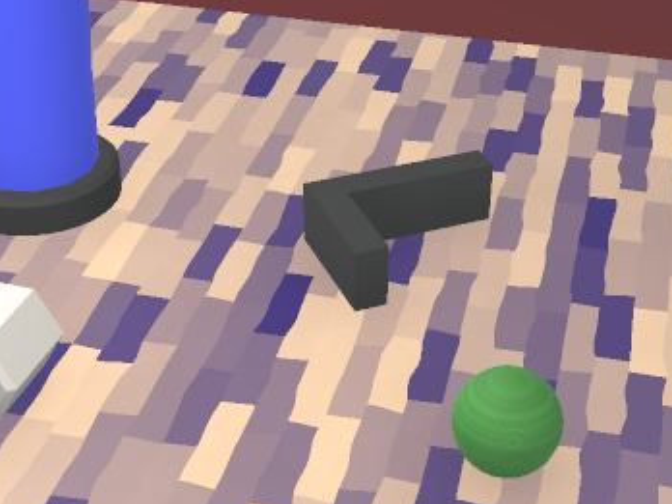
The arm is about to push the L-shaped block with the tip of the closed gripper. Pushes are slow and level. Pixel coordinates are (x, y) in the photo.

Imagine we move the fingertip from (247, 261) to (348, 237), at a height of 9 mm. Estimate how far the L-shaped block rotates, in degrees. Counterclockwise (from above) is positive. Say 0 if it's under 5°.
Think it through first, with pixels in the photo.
In the photo, it goes mostly right.
The center of mass is at (382, 218). Projected to the push's height, it's at (382, 229).
The push's line passes through the center of mass.
Pushing right, through the center of mass, slides it with almost no turn.
Answer: 0
